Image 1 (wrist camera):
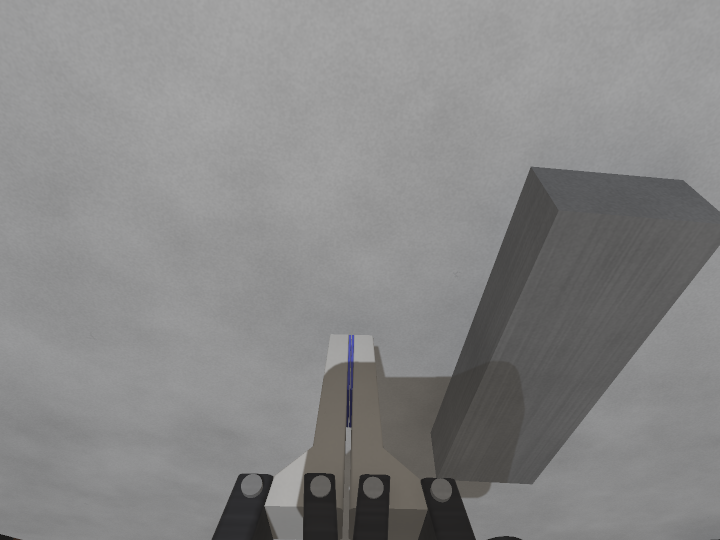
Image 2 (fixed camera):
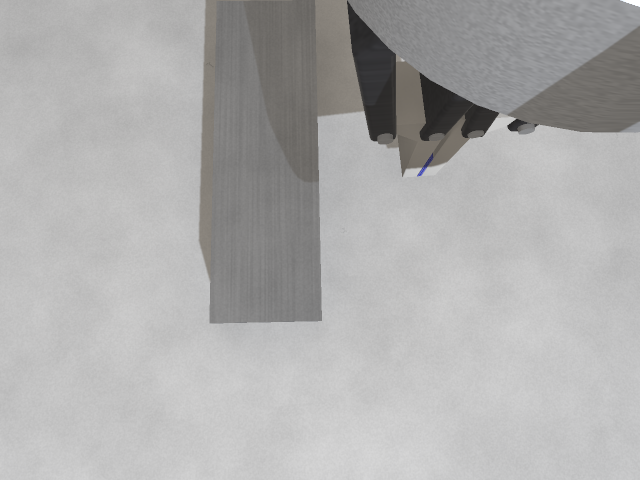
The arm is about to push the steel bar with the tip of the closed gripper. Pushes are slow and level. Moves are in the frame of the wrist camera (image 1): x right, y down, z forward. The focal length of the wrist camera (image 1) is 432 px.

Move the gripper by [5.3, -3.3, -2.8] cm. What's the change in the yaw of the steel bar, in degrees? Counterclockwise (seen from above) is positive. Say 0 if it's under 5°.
-14

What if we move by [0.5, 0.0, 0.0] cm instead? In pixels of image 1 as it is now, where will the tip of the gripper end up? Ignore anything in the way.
[367, 355]

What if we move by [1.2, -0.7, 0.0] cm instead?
[387, 333]

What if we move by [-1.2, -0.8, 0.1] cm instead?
[315, 330]
